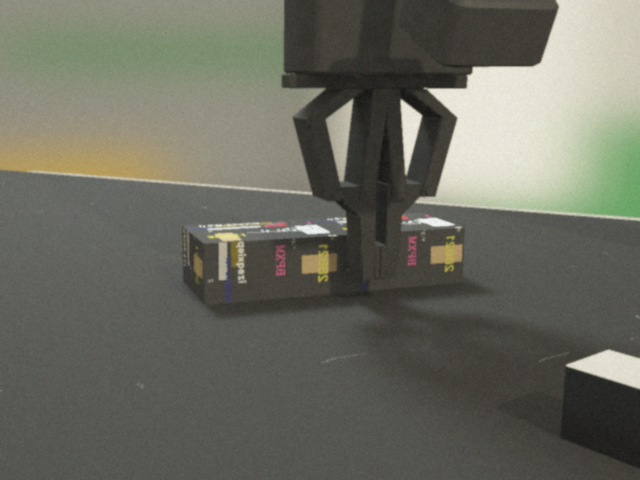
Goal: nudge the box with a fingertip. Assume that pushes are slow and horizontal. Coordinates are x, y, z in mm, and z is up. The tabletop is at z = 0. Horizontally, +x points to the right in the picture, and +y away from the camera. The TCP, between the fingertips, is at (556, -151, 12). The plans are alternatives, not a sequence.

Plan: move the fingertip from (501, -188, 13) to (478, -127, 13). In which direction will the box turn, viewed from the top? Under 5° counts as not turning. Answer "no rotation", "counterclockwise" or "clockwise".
clockwise

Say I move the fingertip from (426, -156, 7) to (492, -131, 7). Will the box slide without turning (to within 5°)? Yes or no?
Yes

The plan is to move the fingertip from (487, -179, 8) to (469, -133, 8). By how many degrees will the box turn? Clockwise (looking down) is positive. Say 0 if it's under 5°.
24
